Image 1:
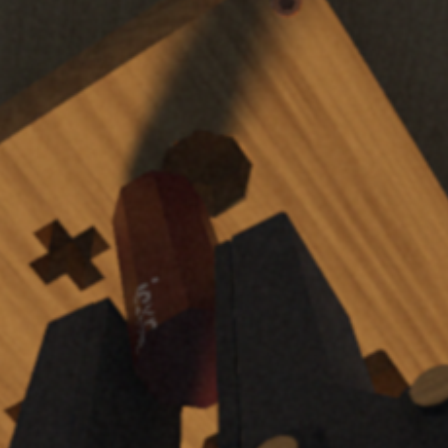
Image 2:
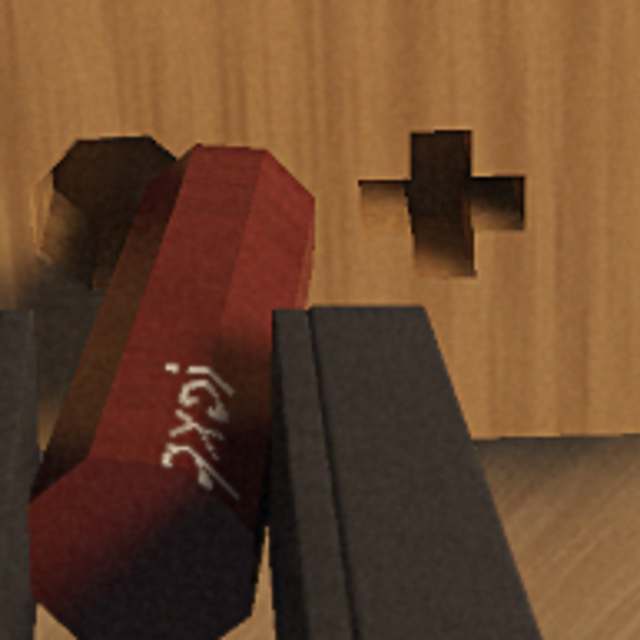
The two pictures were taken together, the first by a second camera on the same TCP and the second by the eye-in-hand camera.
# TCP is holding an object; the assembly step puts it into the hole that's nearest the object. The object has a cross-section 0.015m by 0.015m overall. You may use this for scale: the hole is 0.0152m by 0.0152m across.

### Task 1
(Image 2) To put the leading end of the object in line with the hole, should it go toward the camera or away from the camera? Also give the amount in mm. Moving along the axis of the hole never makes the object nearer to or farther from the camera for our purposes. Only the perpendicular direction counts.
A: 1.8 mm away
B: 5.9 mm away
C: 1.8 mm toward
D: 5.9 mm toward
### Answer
A
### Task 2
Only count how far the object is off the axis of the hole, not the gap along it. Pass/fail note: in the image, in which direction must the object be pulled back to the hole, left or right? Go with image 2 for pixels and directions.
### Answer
Left
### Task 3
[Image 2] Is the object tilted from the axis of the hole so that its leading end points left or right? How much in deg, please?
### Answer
Right, 7 degrees
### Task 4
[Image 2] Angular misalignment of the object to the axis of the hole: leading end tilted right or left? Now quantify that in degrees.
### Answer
Right, 7 degrees
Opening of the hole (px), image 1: [206, 174]
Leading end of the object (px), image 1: [158, 212]
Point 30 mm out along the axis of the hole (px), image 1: [215, 262]
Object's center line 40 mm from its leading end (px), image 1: [190, 334]
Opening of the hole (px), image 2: [119, 217]
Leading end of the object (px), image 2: [230, 223]
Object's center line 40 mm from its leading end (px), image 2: [153, 501]
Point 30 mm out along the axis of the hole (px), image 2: [90, 412]
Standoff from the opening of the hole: 2.5 mm
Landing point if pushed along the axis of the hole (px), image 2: [230, 209]
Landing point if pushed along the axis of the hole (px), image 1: [158, 205]
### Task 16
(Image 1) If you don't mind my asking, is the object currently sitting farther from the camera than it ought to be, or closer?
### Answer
farther
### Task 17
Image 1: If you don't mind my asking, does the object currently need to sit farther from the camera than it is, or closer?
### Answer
closer
